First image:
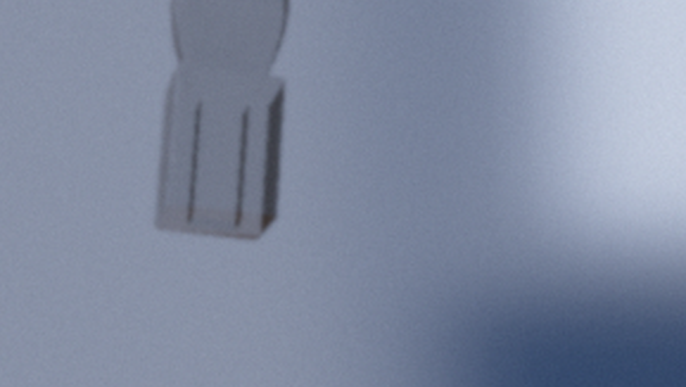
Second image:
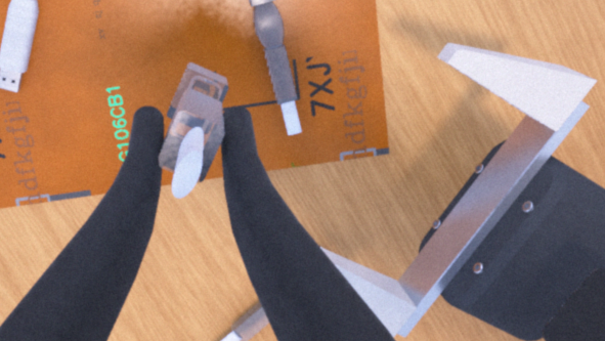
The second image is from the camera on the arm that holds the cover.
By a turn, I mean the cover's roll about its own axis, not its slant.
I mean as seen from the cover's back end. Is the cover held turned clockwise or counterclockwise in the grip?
clockwise

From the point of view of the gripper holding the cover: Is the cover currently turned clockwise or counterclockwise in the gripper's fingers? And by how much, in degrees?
clockwise, 24°
